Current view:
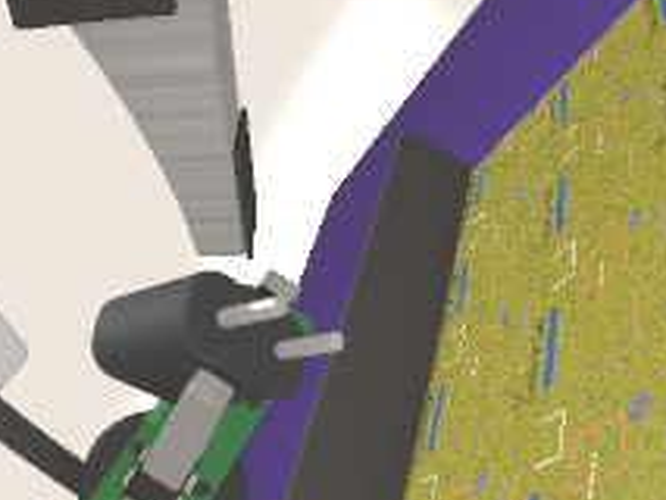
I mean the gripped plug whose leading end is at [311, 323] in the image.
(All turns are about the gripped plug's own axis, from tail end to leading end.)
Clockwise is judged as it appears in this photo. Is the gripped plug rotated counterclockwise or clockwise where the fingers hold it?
Counterclockwise
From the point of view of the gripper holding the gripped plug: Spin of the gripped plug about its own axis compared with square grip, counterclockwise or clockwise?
Clockwise
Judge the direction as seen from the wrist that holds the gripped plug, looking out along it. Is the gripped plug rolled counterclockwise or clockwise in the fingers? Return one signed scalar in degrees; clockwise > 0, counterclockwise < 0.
23.0
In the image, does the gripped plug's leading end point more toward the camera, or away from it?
Toward
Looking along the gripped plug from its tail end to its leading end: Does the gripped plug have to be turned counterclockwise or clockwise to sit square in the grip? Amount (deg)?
23.0 degrees counterclockwise
